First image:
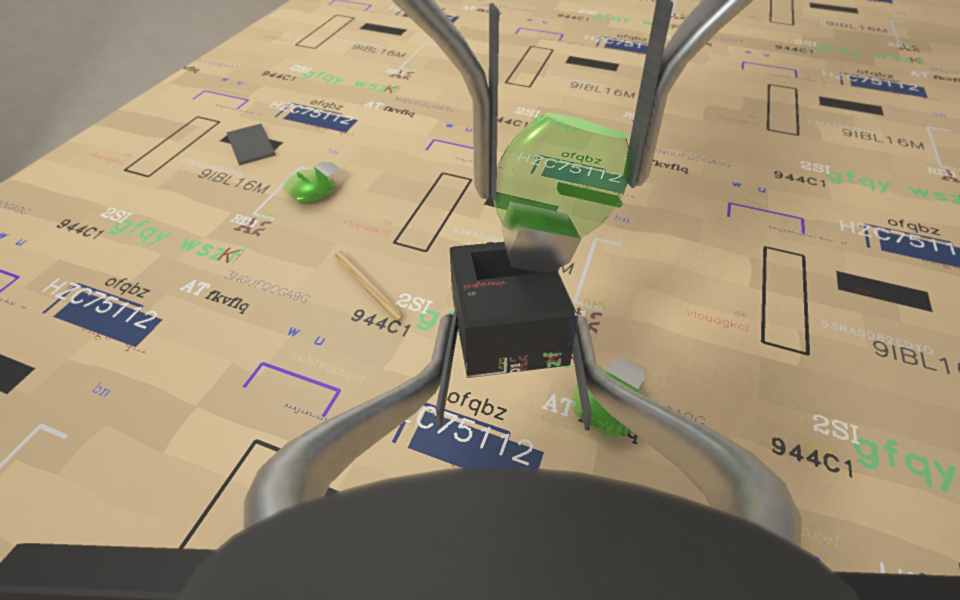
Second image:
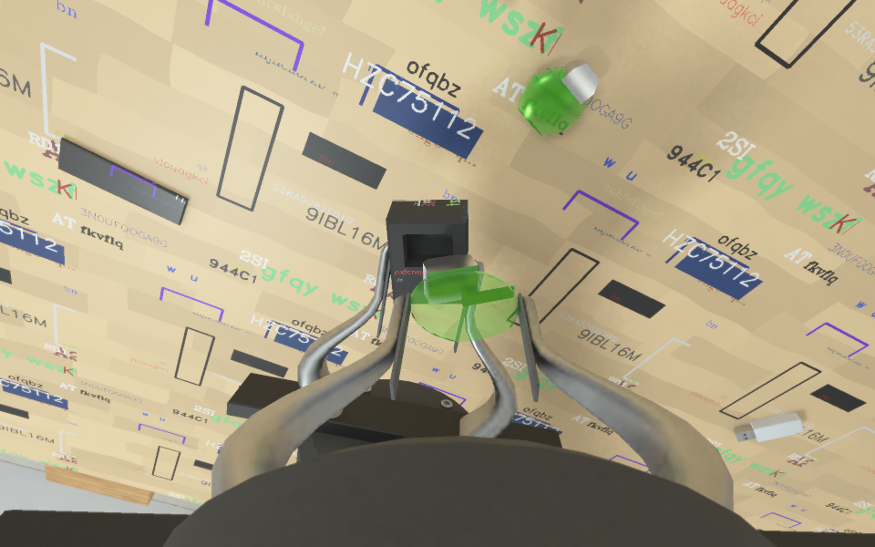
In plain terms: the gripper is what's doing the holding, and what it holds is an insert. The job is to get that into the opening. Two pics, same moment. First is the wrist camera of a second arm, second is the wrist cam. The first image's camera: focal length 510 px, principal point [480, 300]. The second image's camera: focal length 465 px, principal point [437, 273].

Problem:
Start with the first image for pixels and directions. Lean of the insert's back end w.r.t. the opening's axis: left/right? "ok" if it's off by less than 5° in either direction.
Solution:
Right

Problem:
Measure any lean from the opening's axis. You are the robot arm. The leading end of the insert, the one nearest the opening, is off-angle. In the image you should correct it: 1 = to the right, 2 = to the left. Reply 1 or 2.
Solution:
1

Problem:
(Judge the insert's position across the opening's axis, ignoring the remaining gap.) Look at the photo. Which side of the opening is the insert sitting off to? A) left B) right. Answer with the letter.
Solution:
B

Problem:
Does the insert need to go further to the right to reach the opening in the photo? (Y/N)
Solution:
N

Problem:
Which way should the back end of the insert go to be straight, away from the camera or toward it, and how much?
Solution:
Toward the camera, 4 degrees.

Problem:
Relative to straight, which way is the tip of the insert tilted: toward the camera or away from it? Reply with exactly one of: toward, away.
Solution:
toward

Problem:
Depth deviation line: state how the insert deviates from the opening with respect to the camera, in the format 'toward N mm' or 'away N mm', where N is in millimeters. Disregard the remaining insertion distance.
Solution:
toward 2.7 mm

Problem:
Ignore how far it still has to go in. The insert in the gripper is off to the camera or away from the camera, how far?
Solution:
To the camera, 2.7 mm.
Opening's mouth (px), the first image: [504, 262]
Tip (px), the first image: [527, 261]
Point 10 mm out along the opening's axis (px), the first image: [505, 225]
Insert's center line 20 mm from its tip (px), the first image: [562, 180]
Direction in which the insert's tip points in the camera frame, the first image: [-0.30, 0.76, 0.58]
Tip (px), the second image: [442, 266]
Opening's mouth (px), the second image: [428, 251]
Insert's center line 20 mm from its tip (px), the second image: [464, 303]
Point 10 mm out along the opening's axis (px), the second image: [425, 268]
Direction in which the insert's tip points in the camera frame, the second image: [-0.26, -0.48, 0.84]
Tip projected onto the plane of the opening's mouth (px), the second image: [443, 262]
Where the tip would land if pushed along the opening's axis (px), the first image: [526, 270]

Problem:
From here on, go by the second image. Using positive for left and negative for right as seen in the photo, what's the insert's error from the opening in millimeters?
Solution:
-4.7 mm

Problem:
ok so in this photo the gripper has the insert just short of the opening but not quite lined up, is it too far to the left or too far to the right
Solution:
too far to the right
